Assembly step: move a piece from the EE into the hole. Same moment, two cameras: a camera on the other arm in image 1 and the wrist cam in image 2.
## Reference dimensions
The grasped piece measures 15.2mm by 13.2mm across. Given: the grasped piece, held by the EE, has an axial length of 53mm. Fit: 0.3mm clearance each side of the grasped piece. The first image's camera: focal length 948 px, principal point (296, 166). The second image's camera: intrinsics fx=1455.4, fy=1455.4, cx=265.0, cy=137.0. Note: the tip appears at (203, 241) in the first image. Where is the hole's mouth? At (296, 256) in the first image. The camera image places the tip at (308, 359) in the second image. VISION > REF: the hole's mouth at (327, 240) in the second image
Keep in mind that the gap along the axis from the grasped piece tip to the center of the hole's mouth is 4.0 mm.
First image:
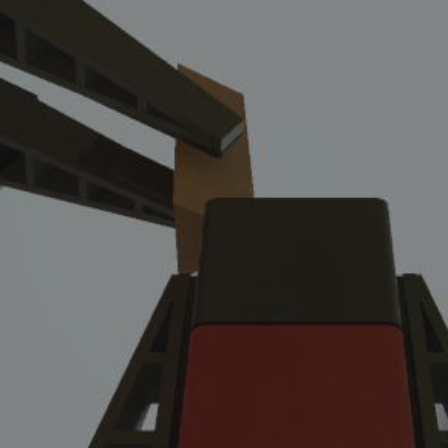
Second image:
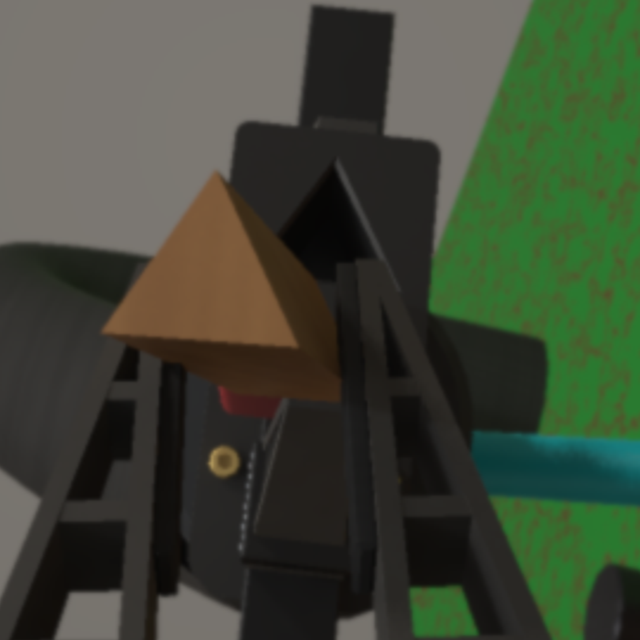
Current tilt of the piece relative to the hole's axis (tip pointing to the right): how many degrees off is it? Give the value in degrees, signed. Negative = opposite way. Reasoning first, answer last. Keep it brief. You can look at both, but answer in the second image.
Tip at (308, 359)
50 mm back along its center line: (211, 287)
If it were straight, that would be at (325, 236)
The difference has a component of 114.3 px to the left
At about 12.92 px/mm, that's 114.3 / 12.92 = 8.8 mm
Its back end leans asin(8.8 / 50) = 10° that way, so its tip points to the right
Answer: 10
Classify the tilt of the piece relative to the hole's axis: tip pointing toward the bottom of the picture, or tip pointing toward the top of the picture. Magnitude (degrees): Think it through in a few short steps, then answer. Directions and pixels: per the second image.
Tip at (308, 359)
50 mm back along its center line: (211, 287)
If it were straight, that would be at (325, 236)
The difference has a component of 47.1 px toward the bottom of the picture
At about 12.56 px/mm, that's 47.1 / 12.56 = 3.8 mm
Its back end leans asin(3.8 / 50) = 4° that way, so its tip points toward the top of the picture
Answer: Up, 4°
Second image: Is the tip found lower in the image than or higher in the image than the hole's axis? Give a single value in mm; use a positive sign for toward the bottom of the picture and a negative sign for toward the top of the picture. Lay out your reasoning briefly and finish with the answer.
Tip at (308, 359), hole at (327, 240)
Gap along the axis ≈ 4.0 mm
Pushed straight in, it lands at (307, 365)
Its miss has a component of 125.4 px toward the bottom of the picture
Scale that way ≈ 8.59 px/mm
Offset = 125.4 / 8.59 = 14.6 mm
Answer: 14.6
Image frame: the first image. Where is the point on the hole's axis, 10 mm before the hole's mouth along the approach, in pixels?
(296, 212)
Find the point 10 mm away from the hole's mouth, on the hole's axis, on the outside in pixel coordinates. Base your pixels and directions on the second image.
(331, 216)
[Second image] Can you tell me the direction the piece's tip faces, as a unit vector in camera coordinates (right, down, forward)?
[0.18, 0.26, 0.95]
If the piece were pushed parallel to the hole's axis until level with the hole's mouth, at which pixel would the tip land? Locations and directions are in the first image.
(201, 260)
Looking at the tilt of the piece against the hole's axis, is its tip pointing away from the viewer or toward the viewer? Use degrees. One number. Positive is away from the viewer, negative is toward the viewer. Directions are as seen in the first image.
-10
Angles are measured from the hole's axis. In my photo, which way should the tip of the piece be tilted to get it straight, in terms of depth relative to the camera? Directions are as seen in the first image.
Away from the camera
